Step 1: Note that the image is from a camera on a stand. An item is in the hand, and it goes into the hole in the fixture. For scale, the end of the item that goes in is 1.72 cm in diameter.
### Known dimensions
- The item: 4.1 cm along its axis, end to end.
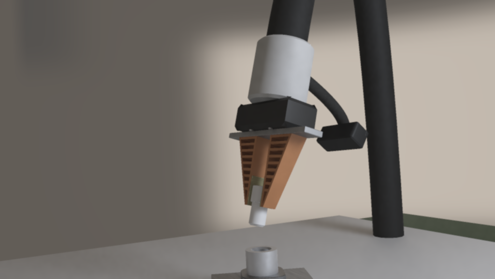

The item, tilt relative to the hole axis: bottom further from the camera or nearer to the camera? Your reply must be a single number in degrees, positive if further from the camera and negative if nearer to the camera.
-9
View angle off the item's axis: 89 degrees
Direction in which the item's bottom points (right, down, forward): [-0.17, 0.97, -0.16]
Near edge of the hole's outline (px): (261, 250)
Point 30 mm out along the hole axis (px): (259, 219)
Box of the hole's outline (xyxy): [252, 247, 269, 250]
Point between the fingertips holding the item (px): (259, 206)
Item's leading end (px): (256, 226)
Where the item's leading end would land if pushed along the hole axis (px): (257, 248)

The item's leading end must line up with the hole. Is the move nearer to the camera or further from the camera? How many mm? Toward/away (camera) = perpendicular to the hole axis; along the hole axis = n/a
Unclear from this view: probably between 14.0 mm nearer and 6.0 mm further. I'd look again from closer, or from another side.
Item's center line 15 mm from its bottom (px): (258, 211)

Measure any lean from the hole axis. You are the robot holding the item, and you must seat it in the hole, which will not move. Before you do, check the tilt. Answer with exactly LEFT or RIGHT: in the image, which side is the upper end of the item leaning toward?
RIGHT
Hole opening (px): (261, 249)

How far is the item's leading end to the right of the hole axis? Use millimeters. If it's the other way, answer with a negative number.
-3.6
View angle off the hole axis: 78 degrees
